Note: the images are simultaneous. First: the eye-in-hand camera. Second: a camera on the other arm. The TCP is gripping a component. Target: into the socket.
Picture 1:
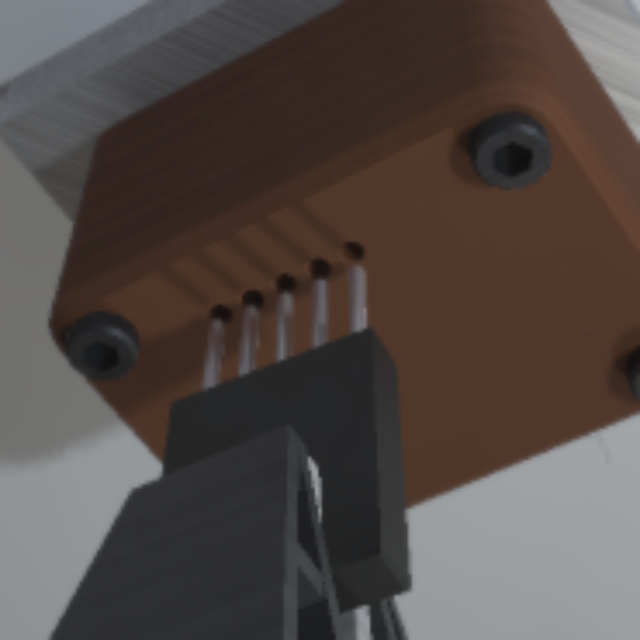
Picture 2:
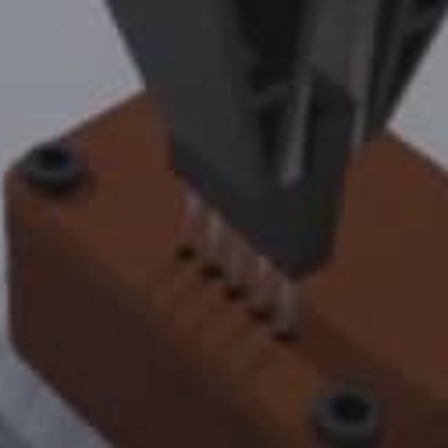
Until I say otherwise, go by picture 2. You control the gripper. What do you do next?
Twist the component 4° anticlockwise, as seen from its rear end. Then guide it straight in.
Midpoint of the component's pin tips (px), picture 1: (285, 299)
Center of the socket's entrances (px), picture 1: (285, 284)
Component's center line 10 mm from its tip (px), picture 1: (282, 389)
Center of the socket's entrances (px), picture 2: (234, 293)
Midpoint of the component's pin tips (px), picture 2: (237, 281)
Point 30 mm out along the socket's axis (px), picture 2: (262, 54)
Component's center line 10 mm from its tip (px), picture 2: (246, 209)
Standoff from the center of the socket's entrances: 2 mm
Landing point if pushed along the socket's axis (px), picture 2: (236, 292)
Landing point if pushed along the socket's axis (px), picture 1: (286, 286)
